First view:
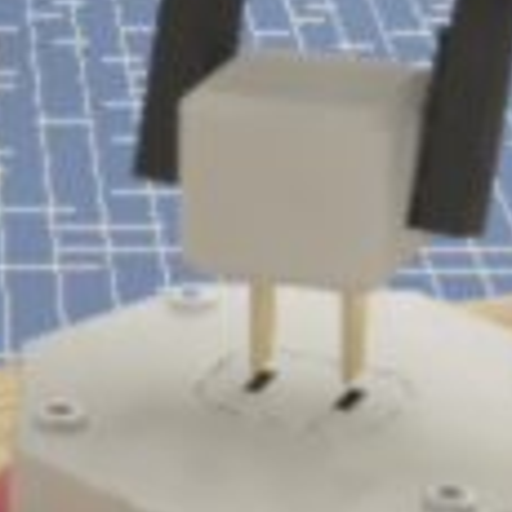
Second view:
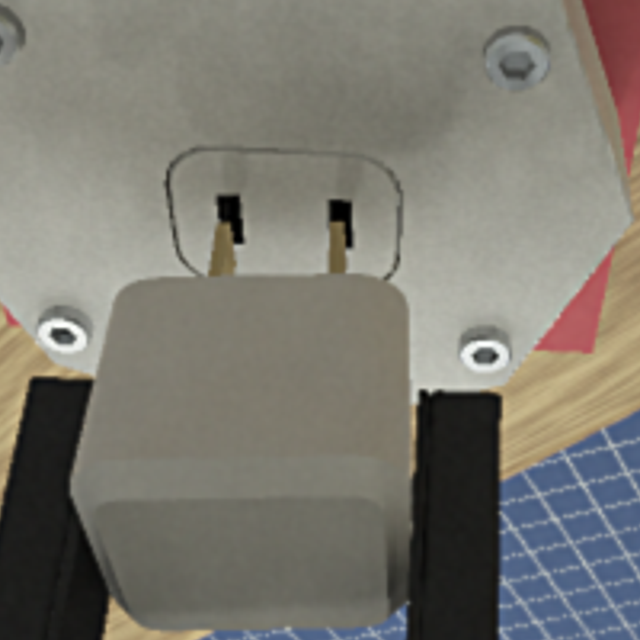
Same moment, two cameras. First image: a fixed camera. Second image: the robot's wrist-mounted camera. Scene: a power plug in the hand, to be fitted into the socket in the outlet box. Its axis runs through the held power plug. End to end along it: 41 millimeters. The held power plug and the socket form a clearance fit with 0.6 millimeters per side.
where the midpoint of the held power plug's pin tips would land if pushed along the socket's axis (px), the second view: (285,225)
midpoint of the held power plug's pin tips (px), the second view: (282,240)
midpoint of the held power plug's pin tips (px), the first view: (306,371)

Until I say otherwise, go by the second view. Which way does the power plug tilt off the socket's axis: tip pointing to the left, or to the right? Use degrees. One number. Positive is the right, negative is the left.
-3

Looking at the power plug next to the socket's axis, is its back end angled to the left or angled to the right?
right
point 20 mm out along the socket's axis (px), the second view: (262,353)
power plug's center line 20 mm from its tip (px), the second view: (268,380)
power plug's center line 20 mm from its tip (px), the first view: (309,229)
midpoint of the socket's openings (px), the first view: (304,390)
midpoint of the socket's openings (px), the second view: (285,222)
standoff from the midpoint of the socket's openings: 2.6 mm
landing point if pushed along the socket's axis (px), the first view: (305,389)
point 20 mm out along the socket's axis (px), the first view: (312,252)

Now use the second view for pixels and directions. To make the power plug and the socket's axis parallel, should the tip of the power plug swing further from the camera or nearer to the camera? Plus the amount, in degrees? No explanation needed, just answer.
further, 1°

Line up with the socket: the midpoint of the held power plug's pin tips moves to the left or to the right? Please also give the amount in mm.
left, 0.1 mm

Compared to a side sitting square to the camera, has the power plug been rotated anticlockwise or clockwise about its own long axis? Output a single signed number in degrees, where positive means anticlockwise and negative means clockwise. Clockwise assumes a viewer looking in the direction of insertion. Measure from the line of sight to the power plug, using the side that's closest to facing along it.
9
